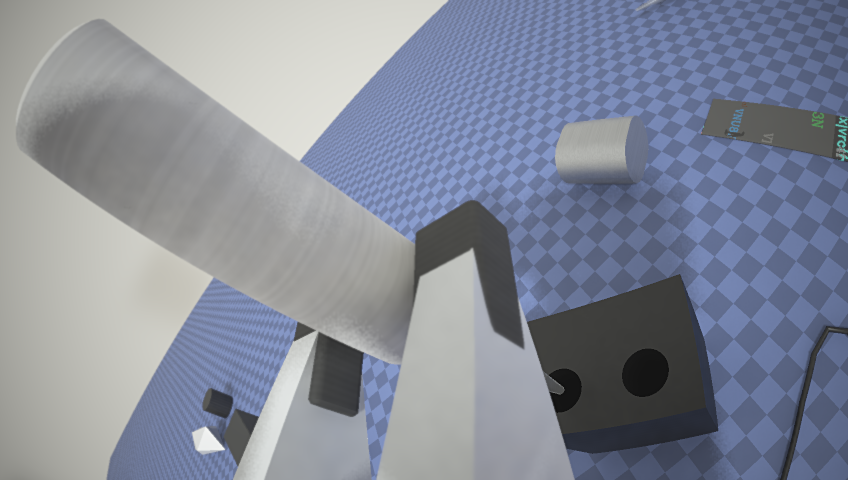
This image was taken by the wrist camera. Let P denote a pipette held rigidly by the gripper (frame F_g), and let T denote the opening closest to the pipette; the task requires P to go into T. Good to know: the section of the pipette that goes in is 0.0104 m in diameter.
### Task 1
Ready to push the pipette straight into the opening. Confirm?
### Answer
Yes. It's lined up and straight, so slide it straight in.
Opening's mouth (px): (560, 390)
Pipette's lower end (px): (560, 390)
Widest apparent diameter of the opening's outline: 46 px
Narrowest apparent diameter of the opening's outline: 39 px
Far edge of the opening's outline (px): (543, 381)
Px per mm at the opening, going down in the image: 4.2
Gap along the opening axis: 0.2 mm
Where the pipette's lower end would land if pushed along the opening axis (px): (560, 390)
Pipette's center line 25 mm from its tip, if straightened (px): (506, 362)
